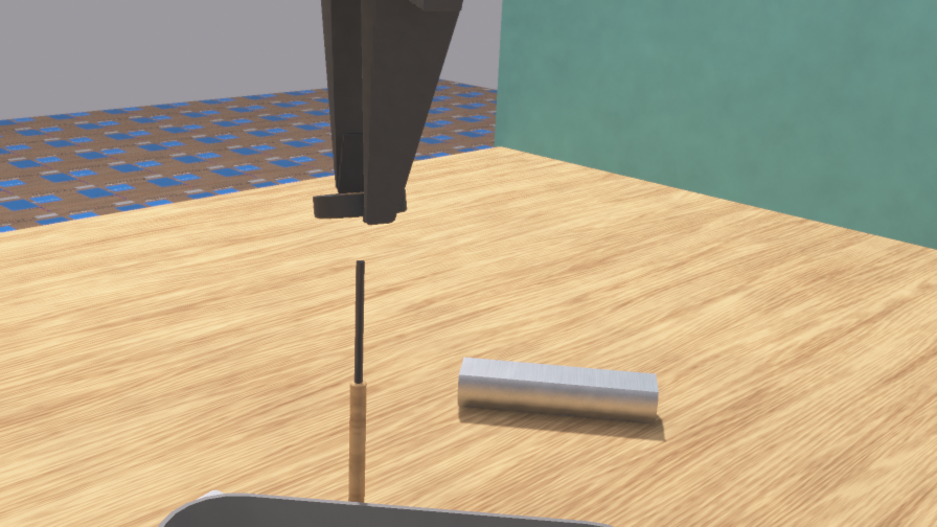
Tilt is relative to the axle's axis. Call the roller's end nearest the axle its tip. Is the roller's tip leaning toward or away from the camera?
It's leaning toward the camera.
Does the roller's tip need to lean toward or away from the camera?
It needs to lean away from the camera.
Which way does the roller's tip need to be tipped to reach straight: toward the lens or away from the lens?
Away from the lens, by 13°.
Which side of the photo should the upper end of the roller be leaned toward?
The right.
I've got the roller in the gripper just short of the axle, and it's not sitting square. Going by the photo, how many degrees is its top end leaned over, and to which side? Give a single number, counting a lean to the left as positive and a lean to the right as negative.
6°
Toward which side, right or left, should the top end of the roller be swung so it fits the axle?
right
